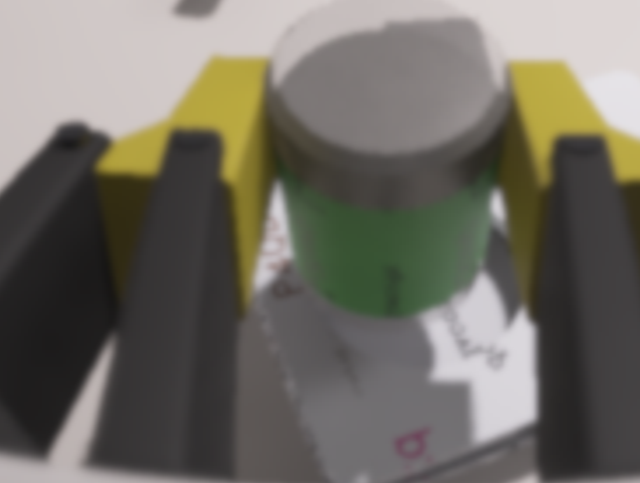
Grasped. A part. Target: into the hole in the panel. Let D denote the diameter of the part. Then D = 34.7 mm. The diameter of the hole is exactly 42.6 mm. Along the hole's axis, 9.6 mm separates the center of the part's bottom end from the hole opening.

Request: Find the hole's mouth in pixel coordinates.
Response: (418, 269)

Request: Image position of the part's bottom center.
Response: (387, 252)

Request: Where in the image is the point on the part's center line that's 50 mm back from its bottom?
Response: (387, 68)

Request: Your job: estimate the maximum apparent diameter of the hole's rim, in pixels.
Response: 219 px

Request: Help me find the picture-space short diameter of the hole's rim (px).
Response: 182 px

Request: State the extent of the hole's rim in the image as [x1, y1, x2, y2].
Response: [308, 183, 526, 367]

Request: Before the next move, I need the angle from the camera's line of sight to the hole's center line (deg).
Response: 31°

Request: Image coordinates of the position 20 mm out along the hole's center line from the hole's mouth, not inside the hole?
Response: (426, 210)

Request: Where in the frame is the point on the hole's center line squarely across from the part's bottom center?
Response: (422, 242)

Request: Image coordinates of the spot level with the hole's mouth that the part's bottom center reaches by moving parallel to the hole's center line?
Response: (386, 278)

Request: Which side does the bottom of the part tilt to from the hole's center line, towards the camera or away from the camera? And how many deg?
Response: Away, 2°

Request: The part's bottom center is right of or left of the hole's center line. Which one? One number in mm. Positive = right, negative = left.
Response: -6.1

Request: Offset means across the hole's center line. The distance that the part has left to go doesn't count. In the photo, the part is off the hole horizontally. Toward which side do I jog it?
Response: The right side

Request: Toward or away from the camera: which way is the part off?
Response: Toward the camera

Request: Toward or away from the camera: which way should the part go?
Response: Away from the camera

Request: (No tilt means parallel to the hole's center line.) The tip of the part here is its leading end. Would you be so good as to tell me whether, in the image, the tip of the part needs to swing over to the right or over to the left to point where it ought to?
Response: It needs to swing 2° over to the left.

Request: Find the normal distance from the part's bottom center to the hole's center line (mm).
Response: 6.7 mm
